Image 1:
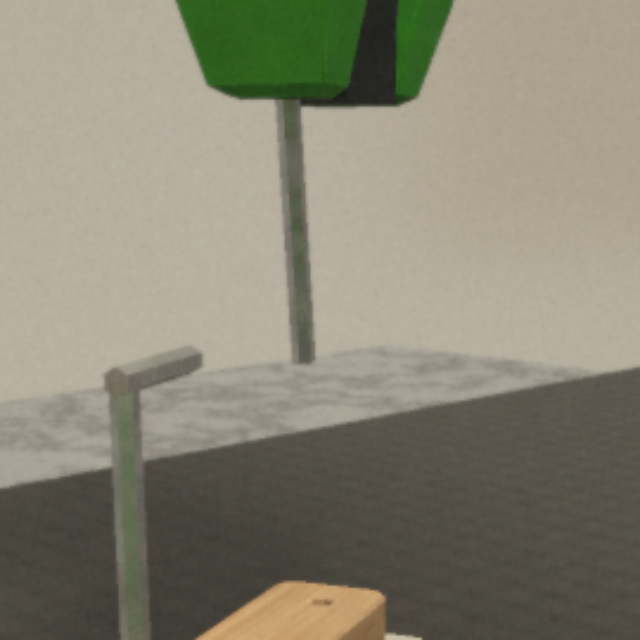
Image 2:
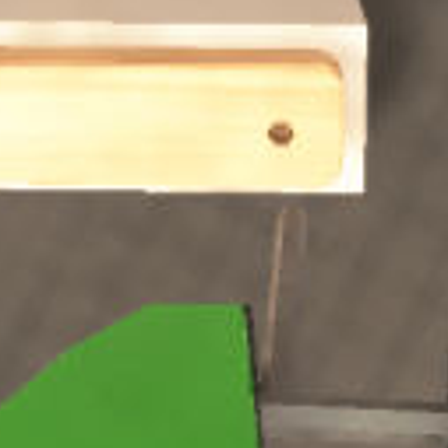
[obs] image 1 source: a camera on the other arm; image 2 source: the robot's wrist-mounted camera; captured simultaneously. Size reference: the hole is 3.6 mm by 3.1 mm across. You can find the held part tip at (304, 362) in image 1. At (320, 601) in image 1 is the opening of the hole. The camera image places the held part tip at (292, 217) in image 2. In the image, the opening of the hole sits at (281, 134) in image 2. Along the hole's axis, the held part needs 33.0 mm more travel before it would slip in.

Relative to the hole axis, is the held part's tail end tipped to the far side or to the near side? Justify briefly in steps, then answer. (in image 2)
Leading end at (292, 217)
30 mm back along its center line: (282, 343)
If it were straight, that would be at (302, 352)
The difference has a component of 9.6 px to the near side
At about 10.77 px/mm, that's 9.6 / 10.77 = 0.9 mm
Its tail end leans asin(0.9 / 30) = 2° that way, so its leading end points to the far side
Answer: near side
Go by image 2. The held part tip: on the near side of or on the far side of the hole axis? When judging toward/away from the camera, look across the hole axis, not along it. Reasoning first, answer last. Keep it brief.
Image 2: leading end at (292, 217), hole at (281, 134)
Image 1: leading end at (304, 362), hole at (320, 601)
Let g be the gap along the axis, d the offset away from image 2's camera, and s the offset to the right in image 2
s ≈ 0.7 mm
In image 2 it looks 8.9 mm out along the axis: 0.33 g + 0.94 d - 0.01 s = 8.9
In image 1 it looks 31.8 mm out along the axis: 0.95 g - 0.1 d + 0.29 s = 31.8
Solving: g = 33.0 mm, d = -2.1 mm
Answer: near side
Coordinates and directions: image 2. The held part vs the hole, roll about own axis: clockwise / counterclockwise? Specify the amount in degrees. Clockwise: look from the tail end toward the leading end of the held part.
Unclear from this view: probably between 14° clockwise and 20° counterclockwise. A closer look or another angle would help.
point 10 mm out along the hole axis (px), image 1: (319, 531)
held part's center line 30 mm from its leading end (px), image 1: (289, 129)
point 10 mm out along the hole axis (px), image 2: (283, 160)
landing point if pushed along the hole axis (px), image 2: (285, 118)
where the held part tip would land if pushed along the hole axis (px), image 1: (307, 598)
